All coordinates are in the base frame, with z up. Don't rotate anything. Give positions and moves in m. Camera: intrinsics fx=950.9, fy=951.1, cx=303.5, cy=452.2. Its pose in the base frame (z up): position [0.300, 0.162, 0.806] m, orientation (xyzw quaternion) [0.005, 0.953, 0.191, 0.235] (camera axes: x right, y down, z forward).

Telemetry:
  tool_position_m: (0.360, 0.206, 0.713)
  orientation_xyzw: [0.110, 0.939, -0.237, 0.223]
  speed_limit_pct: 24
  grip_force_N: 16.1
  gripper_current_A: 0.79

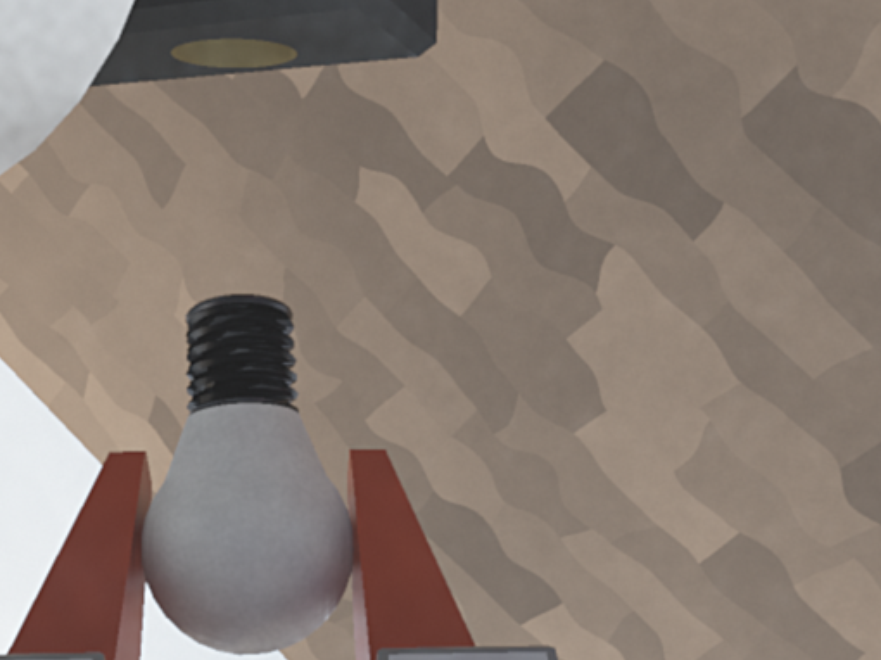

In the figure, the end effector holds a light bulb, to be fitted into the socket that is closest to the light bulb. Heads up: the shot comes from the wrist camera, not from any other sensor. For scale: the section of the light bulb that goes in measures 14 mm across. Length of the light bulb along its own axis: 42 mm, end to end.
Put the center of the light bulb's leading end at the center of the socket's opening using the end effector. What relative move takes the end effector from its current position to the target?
(0.002, -0.030, -0.009)
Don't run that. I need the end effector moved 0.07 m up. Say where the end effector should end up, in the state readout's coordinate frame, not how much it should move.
(0.360, 0.206, 0.783)
